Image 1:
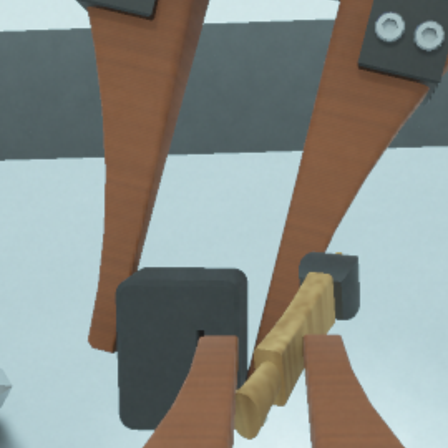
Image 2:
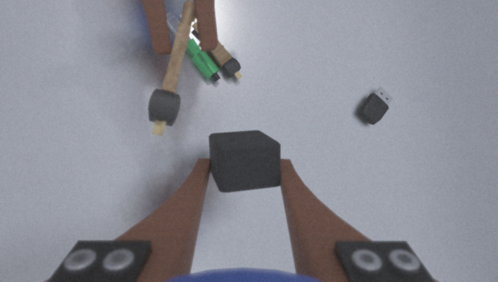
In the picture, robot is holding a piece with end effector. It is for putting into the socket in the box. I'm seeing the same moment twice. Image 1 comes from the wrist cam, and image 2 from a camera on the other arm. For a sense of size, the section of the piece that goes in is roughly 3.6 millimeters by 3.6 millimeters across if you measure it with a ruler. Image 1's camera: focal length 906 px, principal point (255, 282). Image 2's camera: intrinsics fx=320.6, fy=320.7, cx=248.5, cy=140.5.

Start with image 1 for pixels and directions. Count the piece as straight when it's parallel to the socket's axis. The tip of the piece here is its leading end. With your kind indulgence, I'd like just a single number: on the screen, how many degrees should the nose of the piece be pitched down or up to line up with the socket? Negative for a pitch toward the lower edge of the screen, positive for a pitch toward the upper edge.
-20.1°

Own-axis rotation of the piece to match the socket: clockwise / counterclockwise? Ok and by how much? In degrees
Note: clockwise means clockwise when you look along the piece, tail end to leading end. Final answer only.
clockwise, 0.4 degrees

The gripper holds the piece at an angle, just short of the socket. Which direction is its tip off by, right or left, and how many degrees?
Right, 17.6 degrees

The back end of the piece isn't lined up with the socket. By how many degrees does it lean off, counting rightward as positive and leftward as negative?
-17.6°

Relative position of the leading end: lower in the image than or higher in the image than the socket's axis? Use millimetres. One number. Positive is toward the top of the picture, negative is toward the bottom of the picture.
18

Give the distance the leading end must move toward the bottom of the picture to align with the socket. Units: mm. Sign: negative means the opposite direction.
18

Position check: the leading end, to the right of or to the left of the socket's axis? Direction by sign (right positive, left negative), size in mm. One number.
28
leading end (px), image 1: (346, 261)
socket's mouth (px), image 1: (206, 340)
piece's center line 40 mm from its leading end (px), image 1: (267, 381)
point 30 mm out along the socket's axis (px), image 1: (181, 380)
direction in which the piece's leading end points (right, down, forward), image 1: [0.38, -0.48, 0.79]
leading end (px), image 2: (157, 134)
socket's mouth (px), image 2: (229, 140)
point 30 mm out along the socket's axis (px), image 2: (226, 65)
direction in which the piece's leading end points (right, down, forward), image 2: [-0.19, 0.96, -0.21]
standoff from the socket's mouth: 8 mm
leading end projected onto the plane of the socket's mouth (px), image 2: (159, 156)
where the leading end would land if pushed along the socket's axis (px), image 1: (345, 255)

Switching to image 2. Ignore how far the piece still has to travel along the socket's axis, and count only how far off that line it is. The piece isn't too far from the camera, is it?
No, it isn't.

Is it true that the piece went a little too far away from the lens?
No

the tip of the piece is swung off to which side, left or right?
left

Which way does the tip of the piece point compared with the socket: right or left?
Left
